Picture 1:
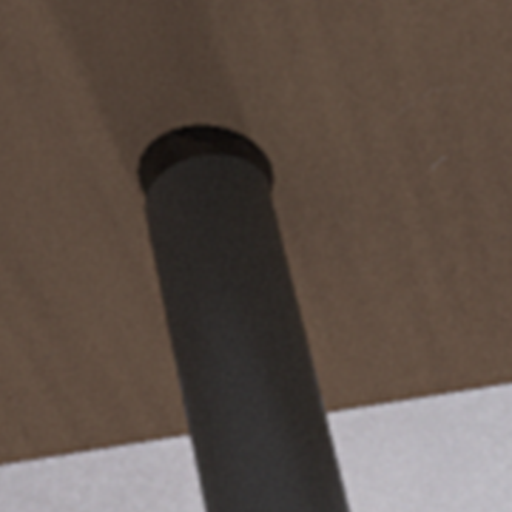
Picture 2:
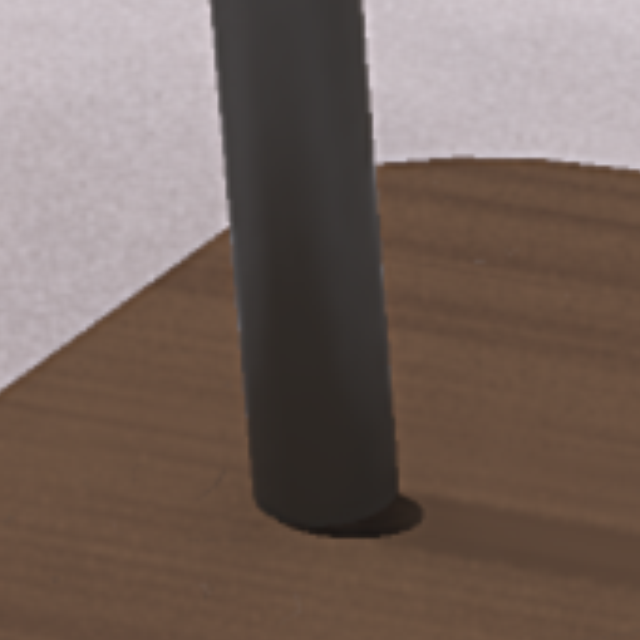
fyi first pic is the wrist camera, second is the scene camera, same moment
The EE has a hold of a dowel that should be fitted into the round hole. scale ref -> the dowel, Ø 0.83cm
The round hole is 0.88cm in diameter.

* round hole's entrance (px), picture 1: (205, 176)
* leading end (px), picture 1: (207, 203)
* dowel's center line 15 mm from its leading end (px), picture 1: (248, 382)
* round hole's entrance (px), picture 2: (346, 511)
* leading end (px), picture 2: (326, 489)
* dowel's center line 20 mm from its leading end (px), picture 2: (300, 175)
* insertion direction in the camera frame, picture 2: [-0.10, 0.94, 0.33]
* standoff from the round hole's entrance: 1.0 mm
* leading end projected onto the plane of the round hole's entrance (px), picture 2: (325, 505)
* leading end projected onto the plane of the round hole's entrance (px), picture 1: (208, 192)

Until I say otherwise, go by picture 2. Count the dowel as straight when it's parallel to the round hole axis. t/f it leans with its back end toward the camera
true

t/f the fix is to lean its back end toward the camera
false

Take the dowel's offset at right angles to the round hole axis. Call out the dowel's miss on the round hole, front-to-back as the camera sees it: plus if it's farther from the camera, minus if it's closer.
+0.7 mm

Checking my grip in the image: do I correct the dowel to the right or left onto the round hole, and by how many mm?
Right, 1.2 mm

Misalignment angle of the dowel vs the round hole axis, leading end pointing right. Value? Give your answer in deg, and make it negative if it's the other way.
6

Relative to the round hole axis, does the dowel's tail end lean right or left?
left
